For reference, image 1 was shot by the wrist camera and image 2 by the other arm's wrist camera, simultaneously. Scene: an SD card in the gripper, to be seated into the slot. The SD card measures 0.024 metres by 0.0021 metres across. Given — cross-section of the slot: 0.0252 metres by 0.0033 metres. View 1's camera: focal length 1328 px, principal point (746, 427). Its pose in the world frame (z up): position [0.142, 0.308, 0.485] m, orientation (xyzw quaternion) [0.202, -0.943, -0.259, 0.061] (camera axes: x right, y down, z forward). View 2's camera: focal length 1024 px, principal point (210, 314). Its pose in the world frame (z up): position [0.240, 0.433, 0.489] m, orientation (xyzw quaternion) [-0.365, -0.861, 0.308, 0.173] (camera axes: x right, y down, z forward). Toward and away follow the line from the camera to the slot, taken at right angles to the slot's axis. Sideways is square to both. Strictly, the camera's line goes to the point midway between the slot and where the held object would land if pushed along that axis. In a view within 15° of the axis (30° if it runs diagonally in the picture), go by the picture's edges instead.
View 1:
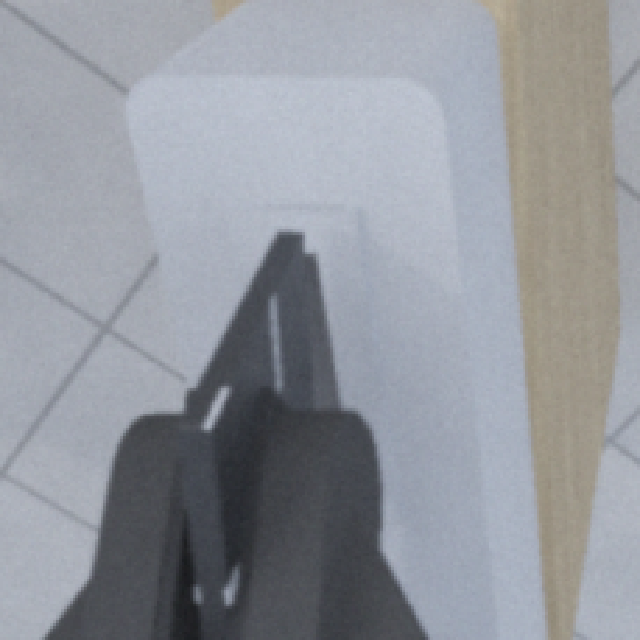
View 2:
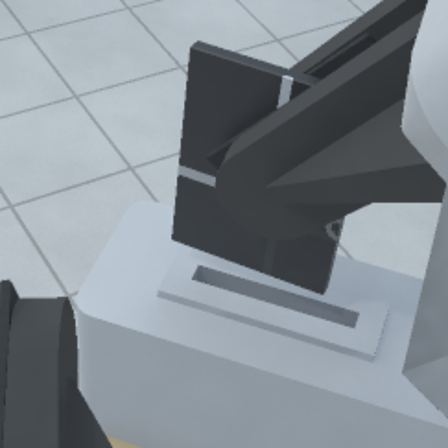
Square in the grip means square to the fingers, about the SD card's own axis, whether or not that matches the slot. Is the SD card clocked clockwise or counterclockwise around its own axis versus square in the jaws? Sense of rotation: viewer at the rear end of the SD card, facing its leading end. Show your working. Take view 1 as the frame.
Across its leading end, its midline runs from (287, 358) to (312, 359)
Square in the fingers, that would run from (287, 359) to (312, 357)
So it's rolled about 7° clockwise
=> Clockwise

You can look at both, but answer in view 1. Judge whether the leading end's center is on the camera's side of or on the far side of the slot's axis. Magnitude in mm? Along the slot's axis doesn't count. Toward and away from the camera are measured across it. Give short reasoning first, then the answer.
View 1: leading end at (299, 358), slot at (319, 379)
View 2: leading end at (248, 264), slot at (274, 296)
Let g be the gap along the axis, d the offset away from view 1's camera, and s the offset to the right in view 1
s ≈ -2.4 mm
In view 1 it looks -0.9 mm out along the axis: 0.55 g + 0.84 d + 0.01 s = -0.9
In view 2 it looks 3.9 mm out along the axis: 0.68 g - 0.49 d + 0.54 s = 3.9
Solving: g = 4.7 mm, d = -4.1 mm
=> Camera's side, 4.1 mm

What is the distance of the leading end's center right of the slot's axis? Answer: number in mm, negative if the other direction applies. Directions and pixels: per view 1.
-2.4

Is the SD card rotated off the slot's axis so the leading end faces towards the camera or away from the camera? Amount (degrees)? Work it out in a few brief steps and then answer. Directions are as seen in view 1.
Leading end at (299, 358)
30 mm back along its center line: (218, 563)
If it were straight, that would be at (176, 565)
The difference has a component of 18.0 px towards the camera
At about 11.42 px/mm, that's 18.0 / 11.42 = 1.6 mm
Its rear end leans asin(1.6 / 30) = 3° that way, so its leading end points away from the camera
=> Away, 3 degrees

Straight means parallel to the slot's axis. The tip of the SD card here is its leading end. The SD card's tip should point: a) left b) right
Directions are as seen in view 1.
b

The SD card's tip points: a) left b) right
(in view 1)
a

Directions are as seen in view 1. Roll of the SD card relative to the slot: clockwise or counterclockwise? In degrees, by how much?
Clockwise, 5 degrees

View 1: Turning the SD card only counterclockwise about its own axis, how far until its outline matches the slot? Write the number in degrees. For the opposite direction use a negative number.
5
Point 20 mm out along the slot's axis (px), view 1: (252, 501)
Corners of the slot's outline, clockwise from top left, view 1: (278, 253), (316, 253), (356, 494), (322, 493)
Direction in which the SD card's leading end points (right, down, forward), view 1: [-0.10, -0.51, 0.86]
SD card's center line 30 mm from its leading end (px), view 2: (278, 84)
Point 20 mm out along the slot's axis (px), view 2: (293, 195)
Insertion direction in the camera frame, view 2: [-0.07, 0.66, 0.75]
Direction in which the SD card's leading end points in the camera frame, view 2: [-0.10, 0.72, 0.69]
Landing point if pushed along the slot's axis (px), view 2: (245, 285)
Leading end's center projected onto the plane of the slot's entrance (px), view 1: (314, 334)
